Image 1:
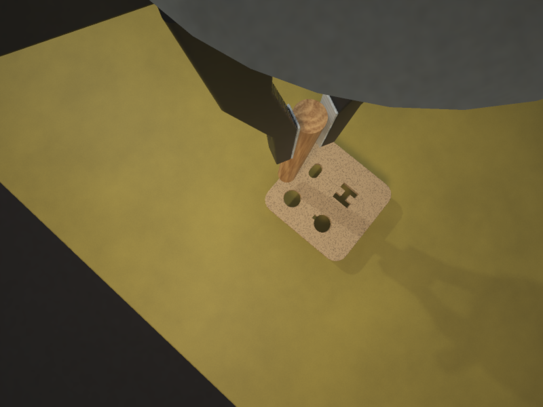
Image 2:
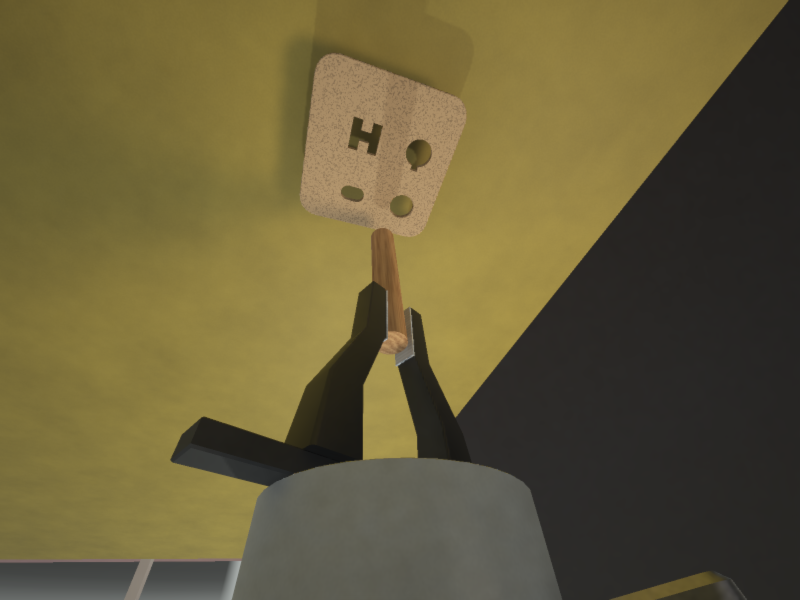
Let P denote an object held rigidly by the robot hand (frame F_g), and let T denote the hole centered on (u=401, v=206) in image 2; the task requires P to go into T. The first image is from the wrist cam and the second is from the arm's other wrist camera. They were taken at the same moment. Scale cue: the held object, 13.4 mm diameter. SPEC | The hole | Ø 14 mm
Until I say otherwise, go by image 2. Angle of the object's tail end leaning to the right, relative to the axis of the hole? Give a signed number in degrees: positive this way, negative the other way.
0
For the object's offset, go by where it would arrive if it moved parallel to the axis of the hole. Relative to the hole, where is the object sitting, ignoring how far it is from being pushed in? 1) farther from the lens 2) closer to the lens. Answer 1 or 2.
1
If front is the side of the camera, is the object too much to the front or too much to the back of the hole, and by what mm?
Too much to the back, 10.2 mm.
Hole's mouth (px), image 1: (292, 198)
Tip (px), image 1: (286, 173)
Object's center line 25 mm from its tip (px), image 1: (290, 163)
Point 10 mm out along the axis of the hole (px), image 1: (294, 196)
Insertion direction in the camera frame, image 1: [-0.02, 0.10, 0.99]
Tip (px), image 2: (382, 238)
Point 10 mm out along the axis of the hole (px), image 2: (402, 214)
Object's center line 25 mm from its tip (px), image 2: (384, 261)
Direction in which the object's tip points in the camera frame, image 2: [-0.07, -0.65, 0.75]
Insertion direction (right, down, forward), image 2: [-0.07, -0.65, 0.75]
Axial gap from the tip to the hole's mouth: 16.1 mm
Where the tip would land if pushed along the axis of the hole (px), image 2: (381, 225)
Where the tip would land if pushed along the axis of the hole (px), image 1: (284, 178)
